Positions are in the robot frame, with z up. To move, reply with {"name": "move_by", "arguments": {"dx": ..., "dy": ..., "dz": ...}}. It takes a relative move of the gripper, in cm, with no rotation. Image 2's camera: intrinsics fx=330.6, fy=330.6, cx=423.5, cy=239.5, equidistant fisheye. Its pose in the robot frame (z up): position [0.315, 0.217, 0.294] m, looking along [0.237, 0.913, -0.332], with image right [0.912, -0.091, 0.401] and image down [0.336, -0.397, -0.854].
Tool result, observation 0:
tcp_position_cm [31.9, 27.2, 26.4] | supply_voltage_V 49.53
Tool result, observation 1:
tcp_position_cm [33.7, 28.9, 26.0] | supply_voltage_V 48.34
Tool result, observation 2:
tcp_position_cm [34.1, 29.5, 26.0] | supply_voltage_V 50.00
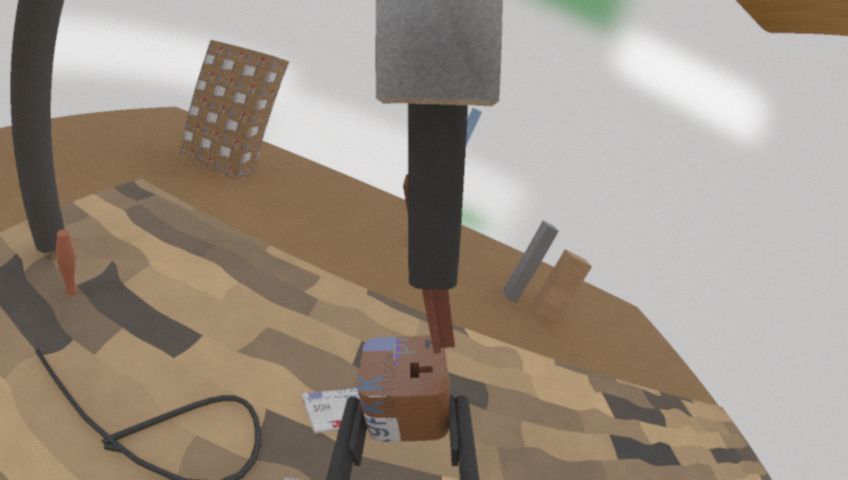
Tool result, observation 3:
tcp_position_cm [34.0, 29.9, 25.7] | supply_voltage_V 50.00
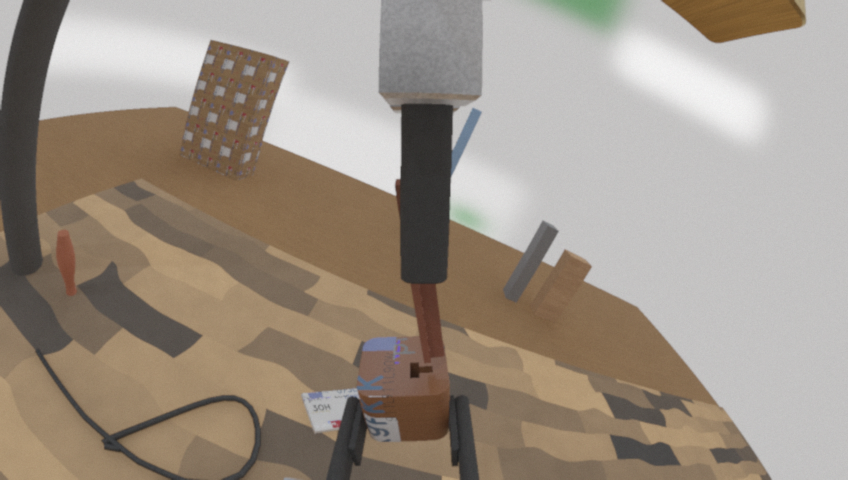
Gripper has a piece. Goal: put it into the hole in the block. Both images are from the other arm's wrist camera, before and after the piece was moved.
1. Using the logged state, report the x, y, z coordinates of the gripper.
[34.0, 29.9, 25.7]
